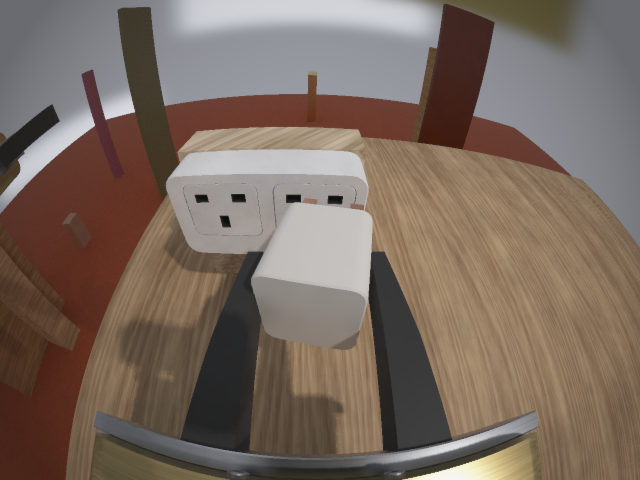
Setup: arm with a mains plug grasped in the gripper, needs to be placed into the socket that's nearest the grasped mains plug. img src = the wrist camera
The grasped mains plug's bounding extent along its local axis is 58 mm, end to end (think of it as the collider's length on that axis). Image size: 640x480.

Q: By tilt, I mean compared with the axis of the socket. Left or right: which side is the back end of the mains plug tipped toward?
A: Left
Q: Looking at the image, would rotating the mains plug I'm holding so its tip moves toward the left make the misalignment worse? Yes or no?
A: No
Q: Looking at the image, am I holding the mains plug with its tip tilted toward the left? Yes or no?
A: No
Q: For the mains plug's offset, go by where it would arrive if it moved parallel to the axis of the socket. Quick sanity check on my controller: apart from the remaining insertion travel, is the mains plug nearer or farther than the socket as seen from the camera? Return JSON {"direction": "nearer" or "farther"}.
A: {"direction": "nearer"}
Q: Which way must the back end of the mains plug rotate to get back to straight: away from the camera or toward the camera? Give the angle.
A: Away from the camera, 5.8°
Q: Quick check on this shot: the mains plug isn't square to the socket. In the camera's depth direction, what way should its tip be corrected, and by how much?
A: Toward the camera, 5.8°
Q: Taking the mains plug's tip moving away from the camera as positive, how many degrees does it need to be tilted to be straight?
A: -5.8°
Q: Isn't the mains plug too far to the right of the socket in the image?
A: Yes
